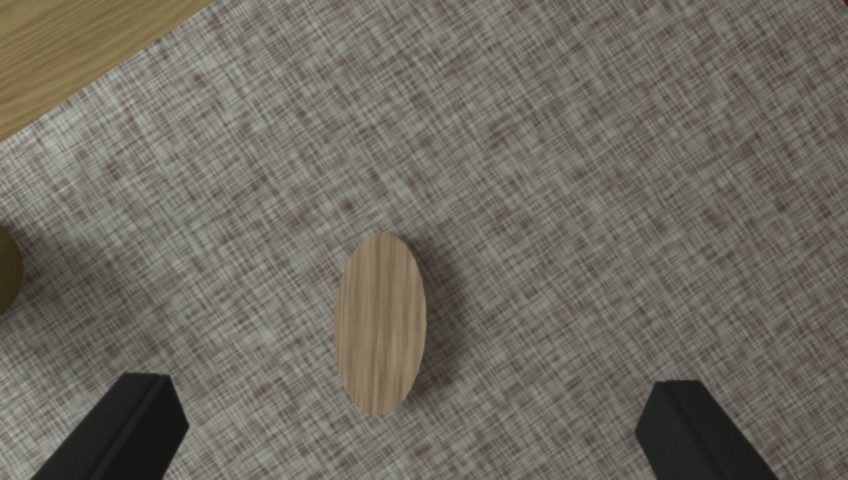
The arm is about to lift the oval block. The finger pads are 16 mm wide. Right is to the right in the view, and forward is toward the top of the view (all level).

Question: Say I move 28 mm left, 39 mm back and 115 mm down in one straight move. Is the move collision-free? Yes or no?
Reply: Yes

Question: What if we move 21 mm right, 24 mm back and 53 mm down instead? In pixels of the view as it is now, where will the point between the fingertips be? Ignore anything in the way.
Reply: (479, 412)

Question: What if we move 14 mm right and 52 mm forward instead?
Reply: (483, 153)

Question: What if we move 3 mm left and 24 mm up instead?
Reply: (395, 463)
